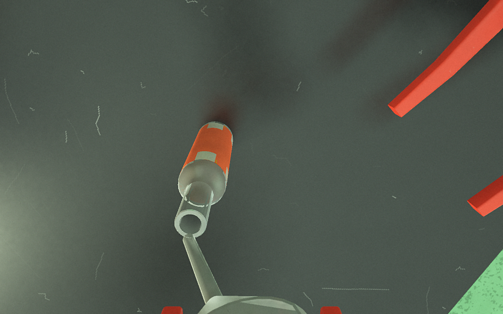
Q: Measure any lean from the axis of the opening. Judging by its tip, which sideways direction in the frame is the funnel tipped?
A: Left
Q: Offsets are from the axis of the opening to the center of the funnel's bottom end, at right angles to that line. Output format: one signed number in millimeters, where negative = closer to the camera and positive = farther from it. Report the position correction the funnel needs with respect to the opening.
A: -4.7
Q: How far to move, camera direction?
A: 4.7 mm toward the camera.
